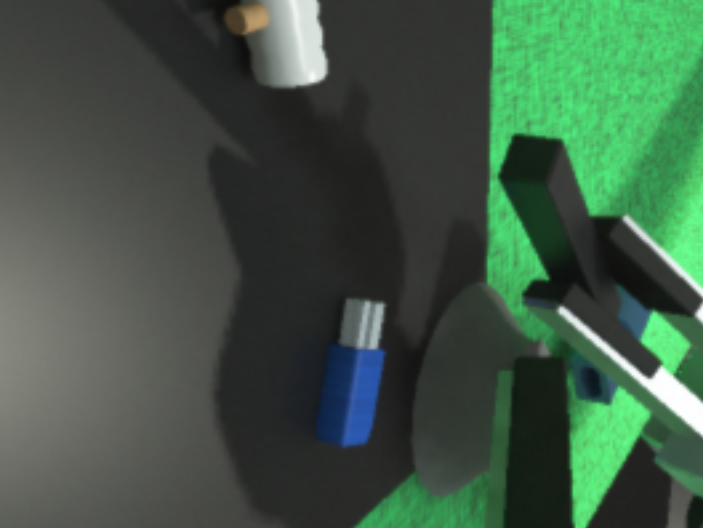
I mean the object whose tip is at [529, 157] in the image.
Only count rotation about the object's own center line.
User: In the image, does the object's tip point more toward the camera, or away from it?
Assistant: Toward

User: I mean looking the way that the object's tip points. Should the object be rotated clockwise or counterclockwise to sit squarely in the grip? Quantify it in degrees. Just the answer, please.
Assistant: 19° counterclockwise
